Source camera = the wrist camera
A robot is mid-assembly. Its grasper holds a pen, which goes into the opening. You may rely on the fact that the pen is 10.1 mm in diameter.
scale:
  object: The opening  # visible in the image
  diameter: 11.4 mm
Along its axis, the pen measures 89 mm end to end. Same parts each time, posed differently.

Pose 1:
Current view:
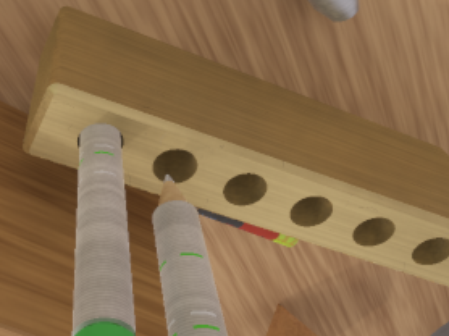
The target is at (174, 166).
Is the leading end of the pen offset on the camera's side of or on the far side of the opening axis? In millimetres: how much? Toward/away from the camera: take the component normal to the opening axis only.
Camera's side, 1 mm
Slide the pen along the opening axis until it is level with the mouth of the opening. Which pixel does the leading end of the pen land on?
(165, 165)

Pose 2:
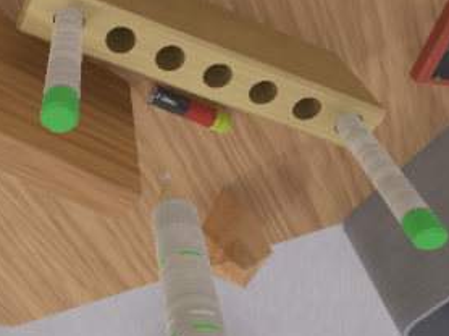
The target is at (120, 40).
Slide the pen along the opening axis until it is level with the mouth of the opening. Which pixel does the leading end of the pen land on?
(142, 38)

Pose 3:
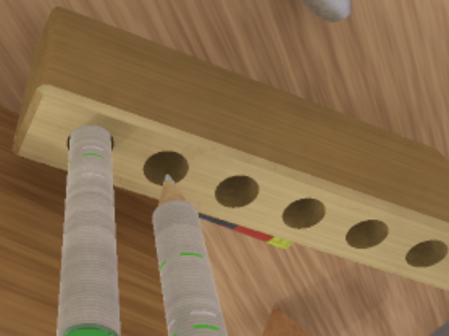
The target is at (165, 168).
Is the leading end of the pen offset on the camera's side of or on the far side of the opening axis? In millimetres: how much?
0 mm
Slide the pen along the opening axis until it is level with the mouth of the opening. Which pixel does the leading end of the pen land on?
(165, 168)

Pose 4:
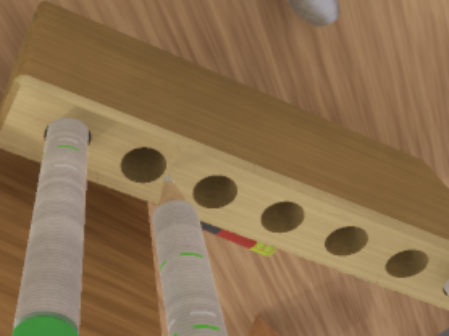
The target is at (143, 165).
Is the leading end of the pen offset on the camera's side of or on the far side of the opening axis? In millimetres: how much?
Far side, 2 mm
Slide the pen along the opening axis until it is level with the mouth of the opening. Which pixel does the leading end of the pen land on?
(166, 170)

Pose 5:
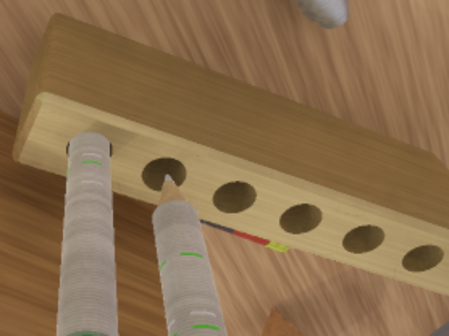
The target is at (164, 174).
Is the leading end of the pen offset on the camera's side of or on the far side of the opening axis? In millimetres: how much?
Camera's side, 2 mm
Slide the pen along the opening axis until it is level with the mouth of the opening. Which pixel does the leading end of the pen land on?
(165, 168)

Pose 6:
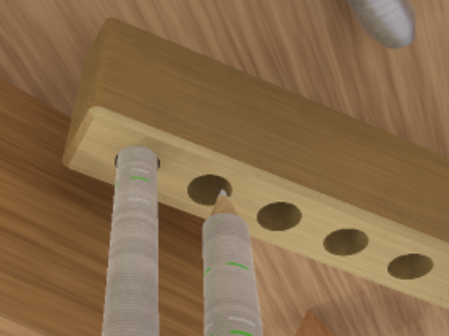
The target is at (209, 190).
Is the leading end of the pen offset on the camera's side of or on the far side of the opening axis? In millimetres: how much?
Camera's side, 3 mm
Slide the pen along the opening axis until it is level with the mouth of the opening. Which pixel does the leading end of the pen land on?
(221, 181)

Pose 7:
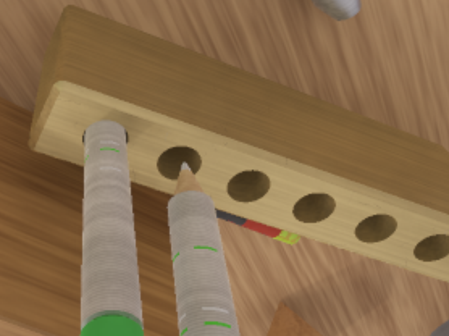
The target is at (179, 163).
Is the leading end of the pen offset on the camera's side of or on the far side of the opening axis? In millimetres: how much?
Camera's side, 4 mm
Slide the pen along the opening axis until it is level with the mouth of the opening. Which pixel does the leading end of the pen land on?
(181, 149)

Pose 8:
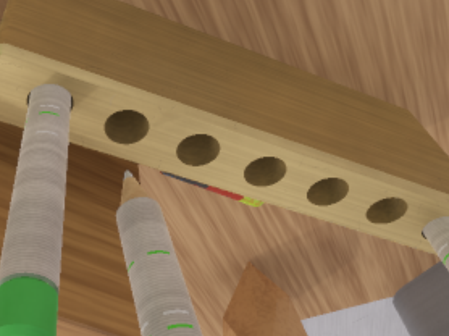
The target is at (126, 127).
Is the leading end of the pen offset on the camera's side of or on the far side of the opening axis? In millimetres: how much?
Far side, 6 mm
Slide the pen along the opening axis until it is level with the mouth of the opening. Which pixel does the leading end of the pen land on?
(124, 145)
